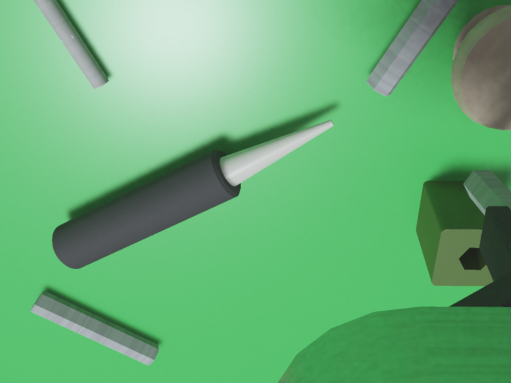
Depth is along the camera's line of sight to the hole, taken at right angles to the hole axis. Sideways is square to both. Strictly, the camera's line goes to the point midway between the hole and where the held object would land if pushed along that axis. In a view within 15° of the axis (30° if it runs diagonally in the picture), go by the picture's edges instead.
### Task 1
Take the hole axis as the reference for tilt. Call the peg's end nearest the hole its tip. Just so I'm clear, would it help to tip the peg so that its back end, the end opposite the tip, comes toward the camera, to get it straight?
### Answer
No

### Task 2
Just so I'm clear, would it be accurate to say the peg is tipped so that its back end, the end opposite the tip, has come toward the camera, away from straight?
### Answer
Yes

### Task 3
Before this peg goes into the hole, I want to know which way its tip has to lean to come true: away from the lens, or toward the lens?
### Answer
Toward the lens

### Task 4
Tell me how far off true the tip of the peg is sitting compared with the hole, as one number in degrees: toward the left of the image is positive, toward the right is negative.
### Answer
6°

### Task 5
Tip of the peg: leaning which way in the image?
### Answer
Left

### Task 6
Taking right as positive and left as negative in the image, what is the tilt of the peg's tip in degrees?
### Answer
-6°

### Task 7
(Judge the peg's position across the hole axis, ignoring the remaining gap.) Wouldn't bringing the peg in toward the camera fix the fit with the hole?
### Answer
No
